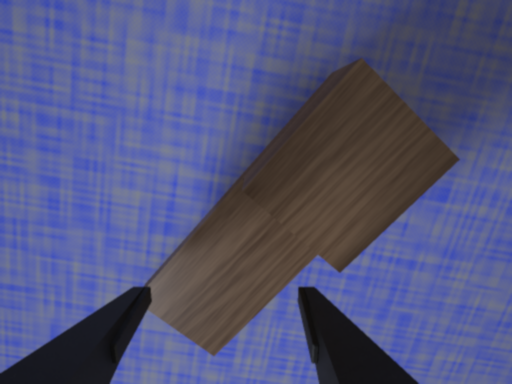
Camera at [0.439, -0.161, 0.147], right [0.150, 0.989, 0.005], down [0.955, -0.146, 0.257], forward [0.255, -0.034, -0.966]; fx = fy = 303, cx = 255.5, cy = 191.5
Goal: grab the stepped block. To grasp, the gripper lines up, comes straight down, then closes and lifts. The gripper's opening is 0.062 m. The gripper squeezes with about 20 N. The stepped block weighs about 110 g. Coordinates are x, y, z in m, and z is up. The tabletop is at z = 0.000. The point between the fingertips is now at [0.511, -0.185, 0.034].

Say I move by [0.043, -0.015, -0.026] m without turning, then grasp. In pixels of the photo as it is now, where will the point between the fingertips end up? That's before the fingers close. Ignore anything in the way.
[215, 338]

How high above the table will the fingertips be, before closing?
0.008 m

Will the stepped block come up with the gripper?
No

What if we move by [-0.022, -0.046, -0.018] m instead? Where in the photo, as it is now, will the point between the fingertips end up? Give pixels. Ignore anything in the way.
[123, 242]
